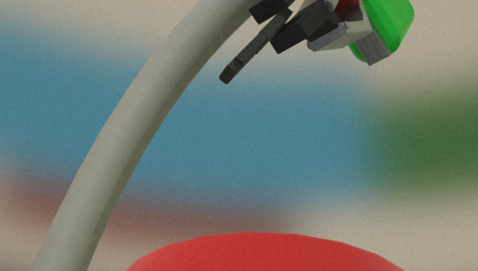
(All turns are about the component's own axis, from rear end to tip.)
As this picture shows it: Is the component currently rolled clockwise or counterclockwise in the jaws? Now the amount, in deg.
21° counterclockwise
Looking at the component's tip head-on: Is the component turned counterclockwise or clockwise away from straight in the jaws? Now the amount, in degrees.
21° counterclockwise
